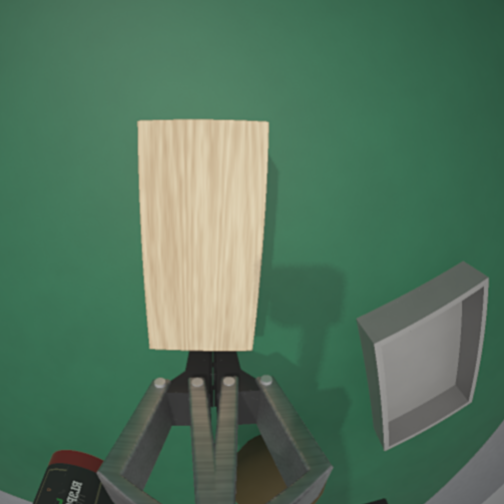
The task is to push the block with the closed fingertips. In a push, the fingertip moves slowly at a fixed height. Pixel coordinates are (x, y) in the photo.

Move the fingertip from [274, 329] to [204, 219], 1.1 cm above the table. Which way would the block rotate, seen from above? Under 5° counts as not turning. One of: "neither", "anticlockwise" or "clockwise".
clockwise
